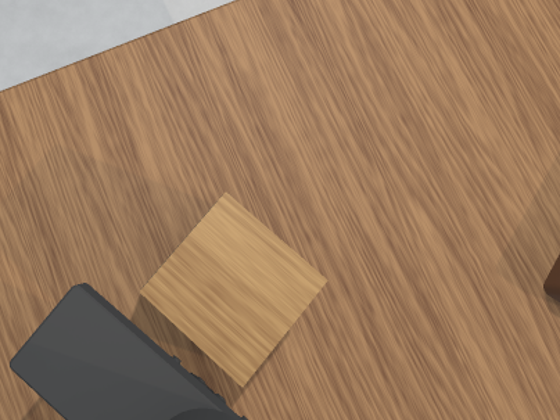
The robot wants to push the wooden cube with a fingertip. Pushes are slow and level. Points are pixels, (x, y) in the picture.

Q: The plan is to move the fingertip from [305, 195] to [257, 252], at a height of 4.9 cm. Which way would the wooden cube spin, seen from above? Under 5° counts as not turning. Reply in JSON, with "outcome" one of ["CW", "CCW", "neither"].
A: {"outcome": "neither"}
